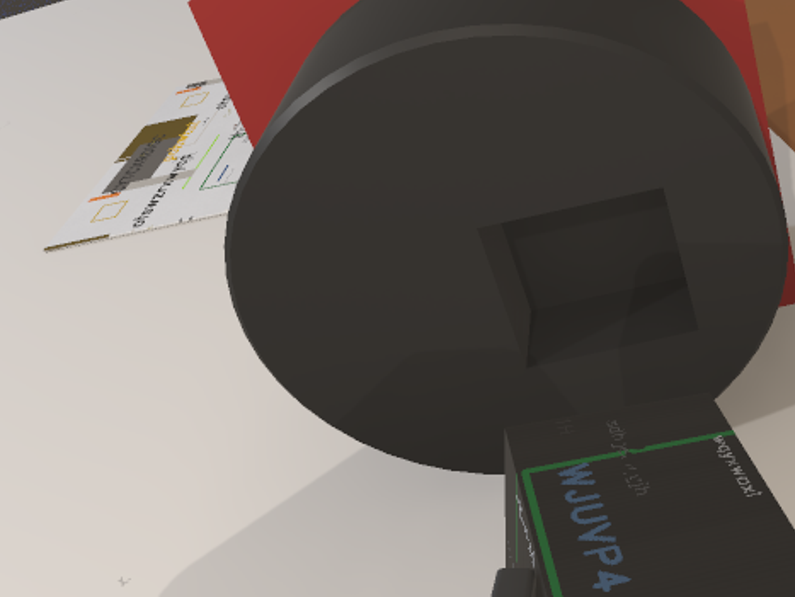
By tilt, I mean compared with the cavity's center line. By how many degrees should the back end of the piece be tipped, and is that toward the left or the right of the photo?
13°, toward the left.
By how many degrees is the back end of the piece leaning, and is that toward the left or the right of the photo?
13°, toward the right.
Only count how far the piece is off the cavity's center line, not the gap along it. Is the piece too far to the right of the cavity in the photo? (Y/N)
Y
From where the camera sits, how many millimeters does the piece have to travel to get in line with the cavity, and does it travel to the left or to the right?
2 mm, to the left
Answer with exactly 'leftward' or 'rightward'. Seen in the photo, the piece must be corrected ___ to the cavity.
leftward
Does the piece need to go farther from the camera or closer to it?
Farther from the camera, by 11 mm.
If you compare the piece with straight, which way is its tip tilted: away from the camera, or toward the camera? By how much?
Away from the camera, 13 degrees
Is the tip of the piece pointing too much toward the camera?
No
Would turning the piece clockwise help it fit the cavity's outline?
No.
